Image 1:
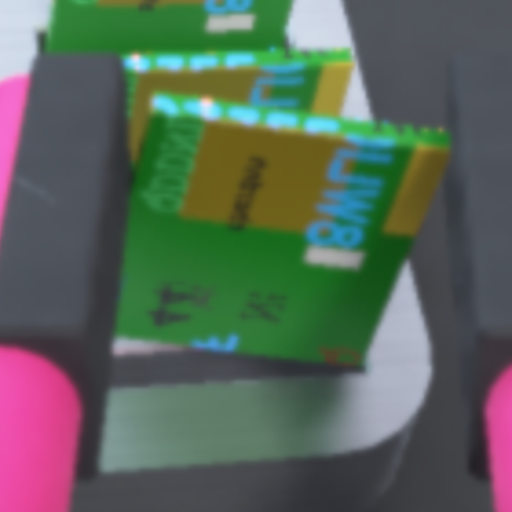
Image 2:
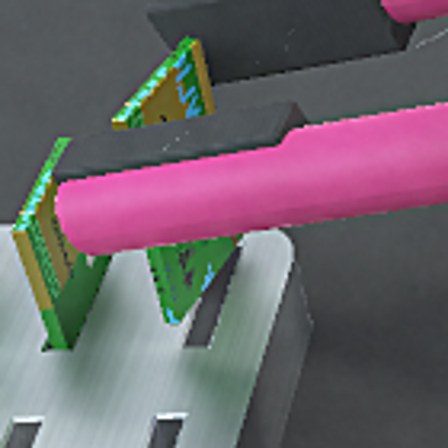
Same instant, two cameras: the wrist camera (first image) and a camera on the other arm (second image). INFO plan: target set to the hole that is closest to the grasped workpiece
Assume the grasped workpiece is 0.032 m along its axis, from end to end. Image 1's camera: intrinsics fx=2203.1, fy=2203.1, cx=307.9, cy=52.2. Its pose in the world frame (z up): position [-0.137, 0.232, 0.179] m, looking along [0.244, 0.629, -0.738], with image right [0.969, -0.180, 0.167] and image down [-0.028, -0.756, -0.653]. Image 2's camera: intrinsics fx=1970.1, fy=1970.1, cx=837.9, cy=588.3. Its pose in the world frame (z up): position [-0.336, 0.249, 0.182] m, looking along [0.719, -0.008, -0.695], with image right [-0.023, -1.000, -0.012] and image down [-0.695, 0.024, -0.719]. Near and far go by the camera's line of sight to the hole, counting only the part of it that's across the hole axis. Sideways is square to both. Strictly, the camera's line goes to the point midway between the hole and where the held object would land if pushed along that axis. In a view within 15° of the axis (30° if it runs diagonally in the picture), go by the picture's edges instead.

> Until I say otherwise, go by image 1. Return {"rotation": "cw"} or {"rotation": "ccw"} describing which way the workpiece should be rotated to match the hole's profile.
{"rotation": "ccw"}
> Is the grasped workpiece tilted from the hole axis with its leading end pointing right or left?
Left
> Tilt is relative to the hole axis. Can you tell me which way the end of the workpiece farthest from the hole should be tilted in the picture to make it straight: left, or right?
Left
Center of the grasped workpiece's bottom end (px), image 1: (230, 342)
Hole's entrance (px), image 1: (226, 361)
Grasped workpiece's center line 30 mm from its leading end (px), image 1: (298, 136)
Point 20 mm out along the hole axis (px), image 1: (260, 229)
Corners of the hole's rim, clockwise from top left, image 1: (83, 353), (359, 336), (367, 369), (88, 387)
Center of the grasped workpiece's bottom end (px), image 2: (206, 279)
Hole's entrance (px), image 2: (212, 292)
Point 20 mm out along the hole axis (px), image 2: (179, 174)
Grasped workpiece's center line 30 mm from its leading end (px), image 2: (159, 90)
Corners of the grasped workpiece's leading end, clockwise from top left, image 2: (231, 235), (244, 236), (179, 325), (165, 324)
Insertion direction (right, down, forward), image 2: [0.01, 0.72, 0.70]
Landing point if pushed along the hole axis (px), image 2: (210, 292)
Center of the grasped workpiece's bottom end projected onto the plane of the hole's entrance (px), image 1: (226, 357)
